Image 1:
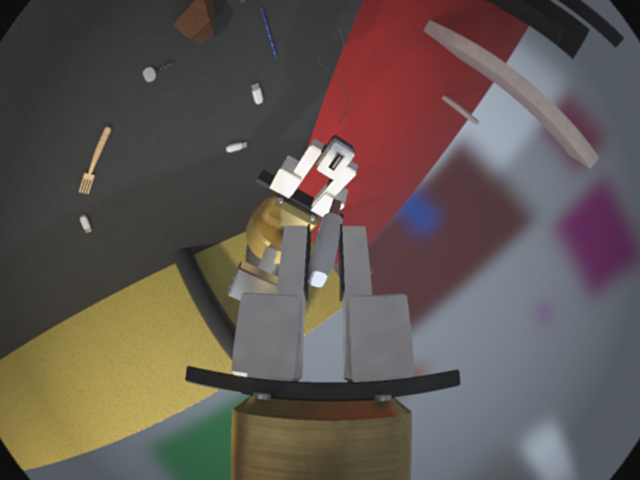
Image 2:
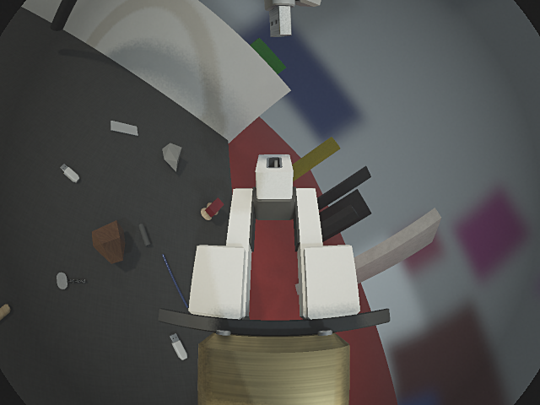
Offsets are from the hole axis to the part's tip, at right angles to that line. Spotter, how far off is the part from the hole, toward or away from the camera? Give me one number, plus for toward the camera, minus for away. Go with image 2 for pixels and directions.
+6.9 mm
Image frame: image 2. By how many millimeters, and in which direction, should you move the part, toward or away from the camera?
6.9 mm away from the camera
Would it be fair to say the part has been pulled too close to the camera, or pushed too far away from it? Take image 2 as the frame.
pulled
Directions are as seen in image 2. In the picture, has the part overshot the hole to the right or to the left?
It has overshot to the right.
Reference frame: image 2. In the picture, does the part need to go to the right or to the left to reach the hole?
It needs to go to the left.
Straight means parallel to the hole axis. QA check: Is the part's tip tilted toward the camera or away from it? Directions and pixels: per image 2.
The tip is tilted 13° away from the camera.
